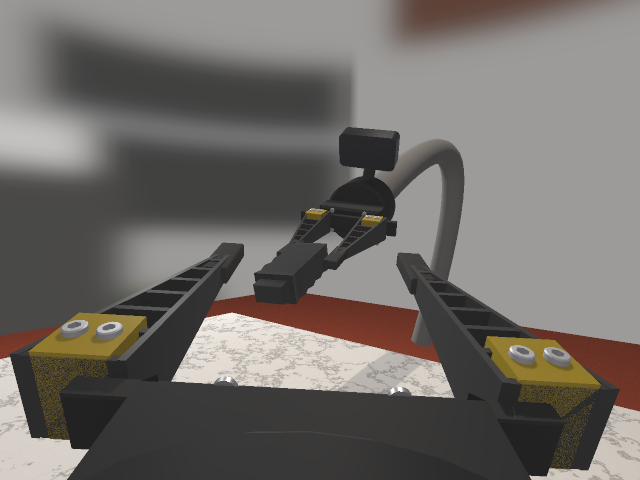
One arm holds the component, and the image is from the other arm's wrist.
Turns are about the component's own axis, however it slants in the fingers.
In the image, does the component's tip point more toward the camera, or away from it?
toward

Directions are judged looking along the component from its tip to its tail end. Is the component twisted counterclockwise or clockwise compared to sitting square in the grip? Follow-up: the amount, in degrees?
counterclockwise, 7 deg

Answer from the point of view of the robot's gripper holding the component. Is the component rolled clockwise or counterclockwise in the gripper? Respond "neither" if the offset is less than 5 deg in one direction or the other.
clockwise

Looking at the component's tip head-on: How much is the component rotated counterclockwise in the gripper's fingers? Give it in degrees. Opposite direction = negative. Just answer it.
7
